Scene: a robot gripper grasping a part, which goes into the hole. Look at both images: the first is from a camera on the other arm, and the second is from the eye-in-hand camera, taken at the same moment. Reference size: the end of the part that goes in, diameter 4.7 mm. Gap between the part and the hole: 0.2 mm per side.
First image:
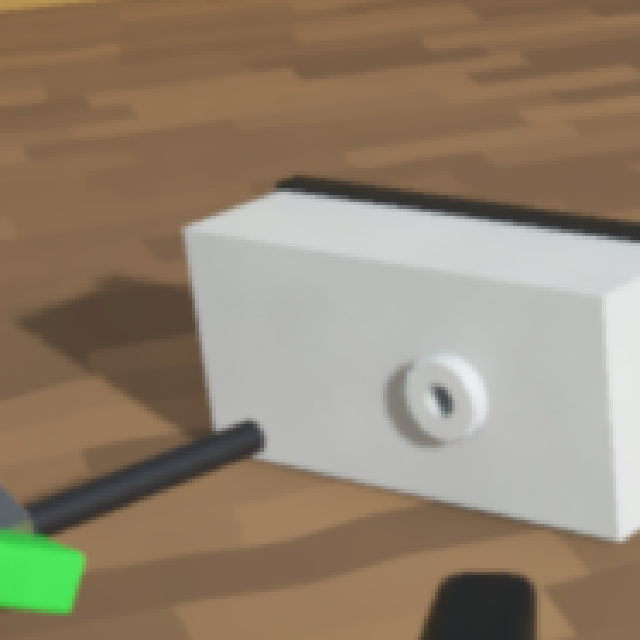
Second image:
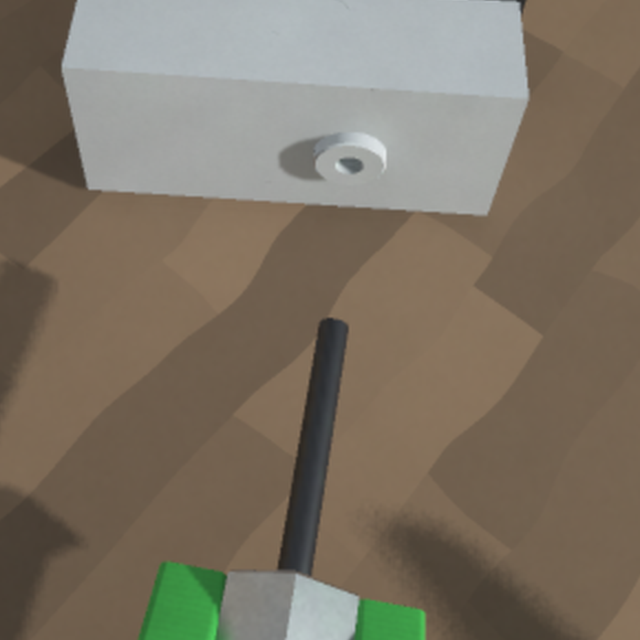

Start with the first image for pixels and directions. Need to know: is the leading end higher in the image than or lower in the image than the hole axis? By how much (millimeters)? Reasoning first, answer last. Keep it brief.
Leading end at (253, 436), hole at (439, 401)
Gap along the axis ≈ 35.7 mm
Pushed straight in, it lands at (421, 350)
Its miss has a component of 52.9 px toward the top of the picture
Scale that way ≈ 6.92 px/mm
Offset = 52.9 / 6.92 = 7.6 mm
So: 7.6 mm higher

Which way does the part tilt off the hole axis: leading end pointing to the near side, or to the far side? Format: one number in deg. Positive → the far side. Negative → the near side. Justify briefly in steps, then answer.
If it were straight, the part would be seen about 49° from end-on
It's seen about 54° from end-on
Its tail end leans 54 - 49 = 5° to the far side, so its leading end points to the near side
So: -5

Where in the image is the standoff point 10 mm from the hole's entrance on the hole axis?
(396, 424)

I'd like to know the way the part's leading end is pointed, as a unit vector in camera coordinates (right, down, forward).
[0.62, -0.34, 0.71]

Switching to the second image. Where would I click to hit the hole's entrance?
(349, 165)

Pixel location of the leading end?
(333, 325)

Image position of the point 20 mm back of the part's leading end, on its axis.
(314, 448)

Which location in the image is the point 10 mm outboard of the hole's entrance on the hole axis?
(348, 212)

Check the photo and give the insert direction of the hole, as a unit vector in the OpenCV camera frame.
[0.04, -0.81, 0.58]

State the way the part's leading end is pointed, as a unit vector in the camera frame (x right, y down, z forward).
[0.16, -0.79, 0.60]

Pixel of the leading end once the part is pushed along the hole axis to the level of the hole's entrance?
(340, 140)
